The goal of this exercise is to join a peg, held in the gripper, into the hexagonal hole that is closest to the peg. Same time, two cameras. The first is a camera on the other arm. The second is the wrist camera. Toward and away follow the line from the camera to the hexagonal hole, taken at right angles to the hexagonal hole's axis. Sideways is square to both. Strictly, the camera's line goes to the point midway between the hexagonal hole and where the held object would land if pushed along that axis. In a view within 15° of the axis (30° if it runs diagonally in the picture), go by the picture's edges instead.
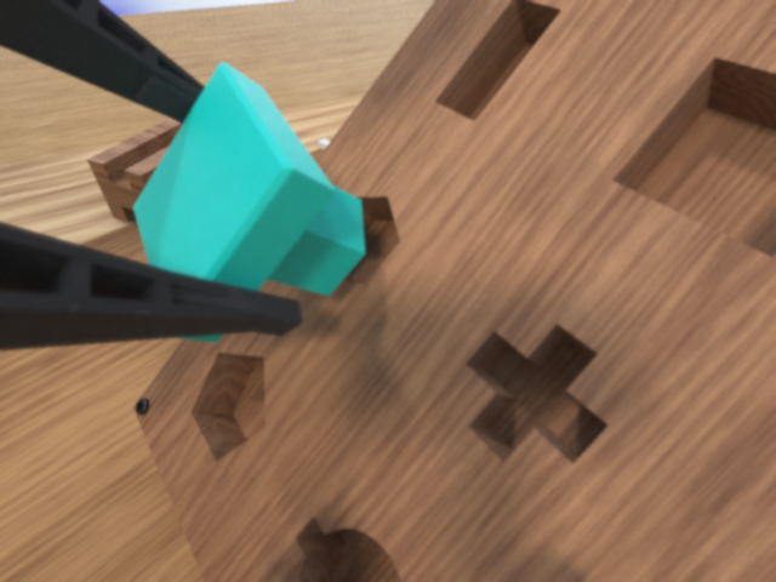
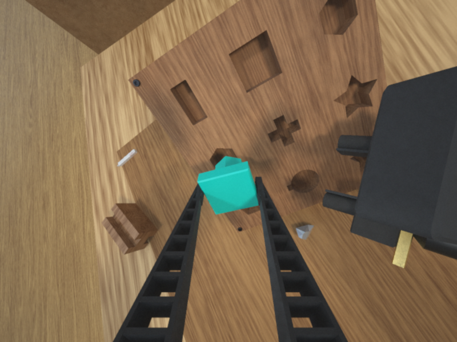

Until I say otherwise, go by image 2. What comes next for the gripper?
Tilt the peg's tail end 2° left and 8° toward the camera, pivoting on its leading end. Twist it 11° counterclockwise, as seen from its tail end. Move the peg 6.6 mm left and 1.0 mm toward the camera. Then slide it straight in.
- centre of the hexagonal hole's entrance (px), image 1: (355, 238)
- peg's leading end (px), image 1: (326, 242)
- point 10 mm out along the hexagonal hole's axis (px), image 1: (334, 224)
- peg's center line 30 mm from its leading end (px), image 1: (220, 201)
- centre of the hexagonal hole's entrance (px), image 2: (224, 160)
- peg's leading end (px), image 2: (230, 168)
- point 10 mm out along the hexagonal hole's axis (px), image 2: (223, 164)
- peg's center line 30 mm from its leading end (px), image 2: (230, 189)
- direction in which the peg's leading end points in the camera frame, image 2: [0.00, -0.60, 0.80]
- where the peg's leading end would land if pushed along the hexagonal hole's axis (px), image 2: (230, 161)
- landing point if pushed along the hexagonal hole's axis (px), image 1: (355, 260)
